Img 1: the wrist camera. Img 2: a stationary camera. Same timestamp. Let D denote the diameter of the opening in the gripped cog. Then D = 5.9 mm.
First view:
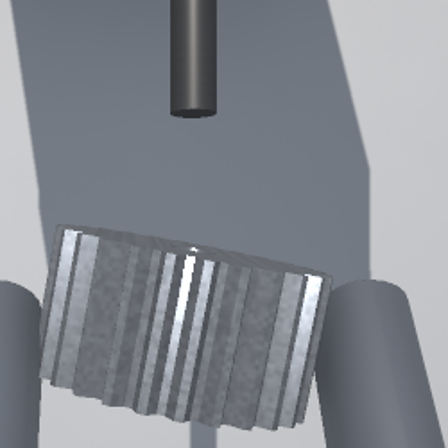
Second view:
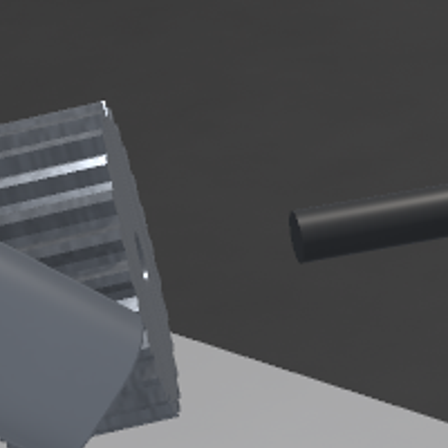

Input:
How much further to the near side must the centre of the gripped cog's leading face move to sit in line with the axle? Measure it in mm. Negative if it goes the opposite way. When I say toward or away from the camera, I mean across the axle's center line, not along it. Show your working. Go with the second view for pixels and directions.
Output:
The second view: leading end at (142, 259), axle at (296, 237)
The first view: leading end at (193, 249), axle at (193, 113)
Let g be the gap along the axis, d the offset away from the second view's camera, and s the offset downward in the second view
s ≈ -0.5 mm
In the second view it looks 16.2 mm out along the axis: 0.98 g + 0.2 d = 16.2
In the first view it looks 0.0 mm across the axis (right is positive): -0.95 d + 0.32 s = 0.0
Solving: g = 16.6 mm, d = -0.2 mm
Answer: -0.2
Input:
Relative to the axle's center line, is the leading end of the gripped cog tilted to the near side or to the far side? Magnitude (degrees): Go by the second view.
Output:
near side, 13°
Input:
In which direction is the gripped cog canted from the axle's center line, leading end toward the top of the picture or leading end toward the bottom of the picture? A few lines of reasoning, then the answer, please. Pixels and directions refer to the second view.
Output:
Leading end at (142, 259)
10 mm back along its center line: (48, 281)
If it were straight, that would be at (47, 276)
The difference has a component of 5.0 px toward the bottom of the picture
At about 9.67 px/mm, that's 5.0 / 9.67 = 0.5 mm
Its back end leans asin(0.5 / 10) = 3° that way, so its leading end points toward the top of the picture
Answer: up
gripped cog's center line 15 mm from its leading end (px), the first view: (170, 370)
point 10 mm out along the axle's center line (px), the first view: (193, 195)
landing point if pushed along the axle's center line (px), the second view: (295, 232)
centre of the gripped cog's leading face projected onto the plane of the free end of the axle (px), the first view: (193, 112)
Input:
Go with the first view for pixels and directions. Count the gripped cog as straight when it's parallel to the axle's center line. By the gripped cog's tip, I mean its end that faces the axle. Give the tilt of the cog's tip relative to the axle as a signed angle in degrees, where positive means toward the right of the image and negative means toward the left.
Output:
+11°
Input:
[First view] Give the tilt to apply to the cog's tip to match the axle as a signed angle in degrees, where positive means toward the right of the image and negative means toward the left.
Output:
-11°
